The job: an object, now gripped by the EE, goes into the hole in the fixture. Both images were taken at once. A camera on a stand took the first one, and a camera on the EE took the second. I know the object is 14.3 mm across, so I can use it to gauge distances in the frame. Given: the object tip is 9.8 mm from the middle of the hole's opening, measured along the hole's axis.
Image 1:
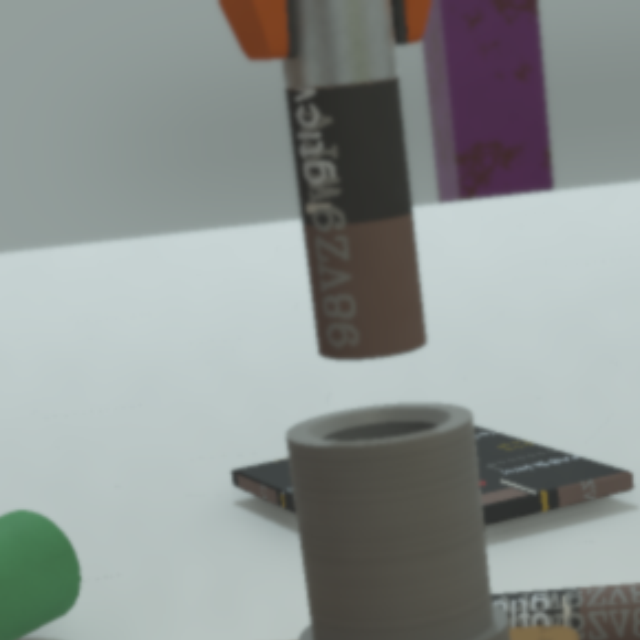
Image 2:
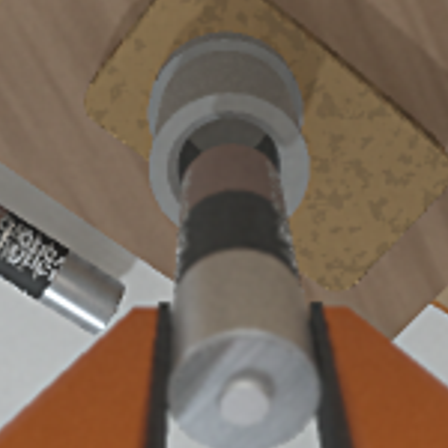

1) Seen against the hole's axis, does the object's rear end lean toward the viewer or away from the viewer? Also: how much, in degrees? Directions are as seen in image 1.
0°
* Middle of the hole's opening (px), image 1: [379, 423]
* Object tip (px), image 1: [373, 350]
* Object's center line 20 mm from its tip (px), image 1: [354, 194]
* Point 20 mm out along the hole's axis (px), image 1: [361, 271]
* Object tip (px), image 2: [231, 189]
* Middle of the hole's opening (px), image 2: [229, 170]
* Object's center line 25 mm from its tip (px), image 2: [236, 271]
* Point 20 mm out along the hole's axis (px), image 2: [232, 224]
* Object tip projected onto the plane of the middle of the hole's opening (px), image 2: [229, 165]
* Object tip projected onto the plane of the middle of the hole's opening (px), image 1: [381, 424]
